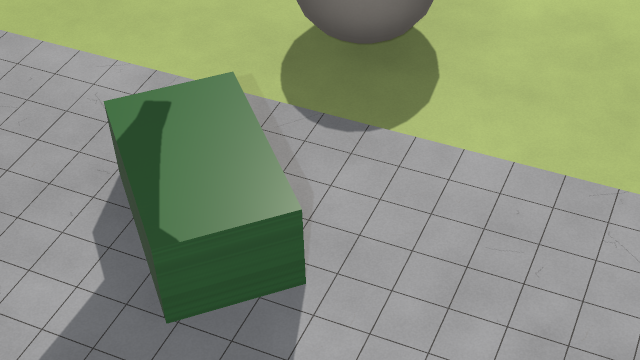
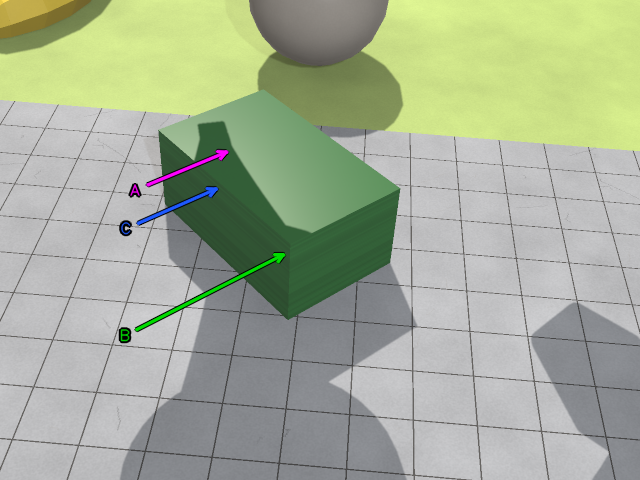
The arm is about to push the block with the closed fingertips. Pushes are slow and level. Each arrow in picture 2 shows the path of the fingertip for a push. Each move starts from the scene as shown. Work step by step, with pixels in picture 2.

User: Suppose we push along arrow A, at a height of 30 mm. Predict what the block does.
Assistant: Center of mass: (274, 196)
Path: (148, 184) to (226, 152)
Looking along the push, its line passes 20 mm left of the center of mass.
Pushing on the left turns it clockwise.
Answer: It slides, and turns clockwise by about 25° (seen from above).

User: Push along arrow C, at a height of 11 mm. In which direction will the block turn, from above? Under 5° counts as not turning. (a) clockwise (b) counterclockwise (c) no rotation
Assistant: Center of mass: (274, 196)
Path: (138, 223) to (216, 189)
Looking along the push, its line passes 24 mm left of the center of mass.
Pushing on the left turns it clockwise.
Answer: a
